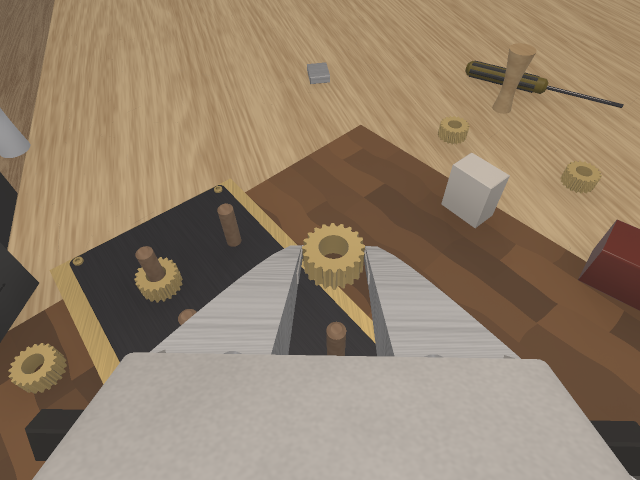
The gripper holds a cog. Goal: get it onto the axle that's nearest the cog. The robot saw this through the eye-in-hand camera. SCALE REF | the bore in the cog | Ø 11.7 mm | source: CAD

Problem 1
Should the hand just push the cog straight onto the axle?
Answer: Not yet. Move the cog 0.002 m right and 0.009 m closer to the camera. Then slide it straight on.
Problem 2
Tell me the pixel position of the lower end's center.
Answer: (333, 264)
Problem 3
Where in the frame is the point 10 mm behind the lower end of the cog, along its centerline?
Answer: (333, 249)
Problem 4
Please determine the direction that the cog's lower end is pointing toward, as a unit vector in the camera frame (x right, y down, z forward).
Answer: [0.02, 0.63, 0.77]
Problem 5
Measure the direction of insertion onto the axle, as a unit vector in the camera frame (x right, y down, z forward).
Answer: [0.02, 0.63, 0.77]
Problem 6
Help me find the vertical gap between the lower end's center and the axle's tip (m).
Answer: 0.038 m
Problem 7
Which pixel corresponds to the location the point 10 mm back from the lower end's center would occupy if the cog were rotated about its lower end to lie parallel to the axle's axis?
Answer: (333, 249)
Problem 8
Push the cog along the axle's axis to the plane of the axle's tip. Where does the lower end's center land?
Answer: (333, 311)
